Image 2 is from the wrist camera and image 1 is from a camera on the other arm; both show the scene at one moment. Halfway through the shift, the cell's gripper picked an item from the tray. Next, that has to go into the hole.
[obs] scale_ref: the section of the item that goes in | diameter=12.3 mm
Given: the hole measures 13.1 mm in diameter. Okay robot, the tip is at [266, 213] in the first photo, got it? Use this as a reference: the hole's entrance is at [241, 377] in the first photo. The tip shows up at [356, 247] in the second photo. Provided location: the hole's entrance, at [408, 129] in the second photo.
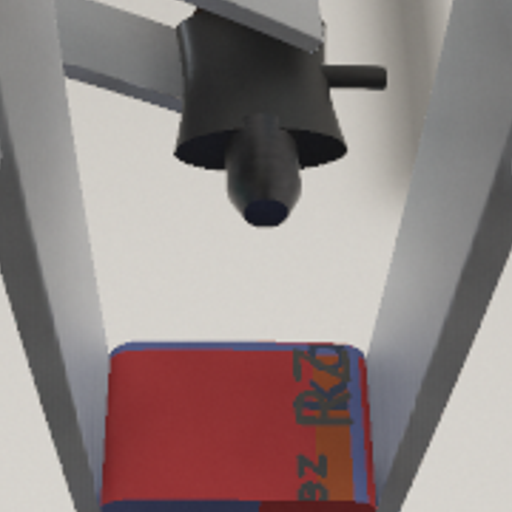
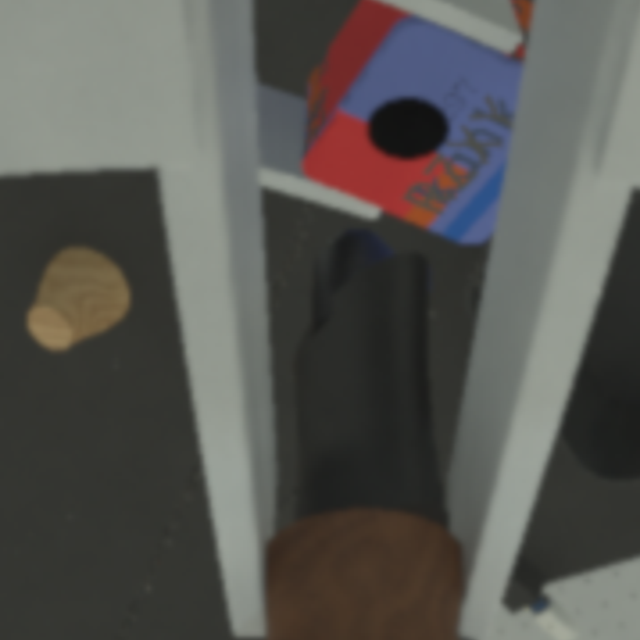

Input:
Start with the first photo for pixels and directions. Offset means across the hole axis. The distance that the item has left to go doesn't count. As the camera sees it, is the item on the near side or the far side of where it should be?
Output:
the near side
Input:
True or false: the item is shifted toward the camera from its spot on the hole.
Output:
True
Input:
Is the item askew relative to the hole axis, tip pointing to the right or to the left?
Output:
right
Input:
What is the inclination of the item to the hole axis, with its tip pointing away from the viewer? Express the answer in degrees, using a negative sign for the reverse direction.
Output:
-0.5
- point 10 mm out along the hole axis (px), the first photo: [241, 322]
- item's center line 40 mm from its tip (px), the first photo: [254, 62]
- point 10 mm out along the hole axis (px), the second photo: [409, 169]
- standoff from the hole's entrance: 27.2 mm
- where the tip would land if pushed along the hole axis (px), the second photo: [359, 130]
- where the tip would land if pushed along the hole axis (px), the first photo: [270, 356]
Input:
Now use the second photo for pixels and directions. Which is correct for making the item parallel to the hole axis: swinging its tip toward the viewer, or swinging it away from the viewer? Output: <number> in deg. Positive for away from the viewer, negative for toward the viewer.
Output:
-1.2
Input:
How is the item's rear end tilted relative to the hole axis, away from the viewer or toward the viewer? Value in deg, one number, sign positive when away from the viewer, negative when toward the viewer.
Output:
-1.2
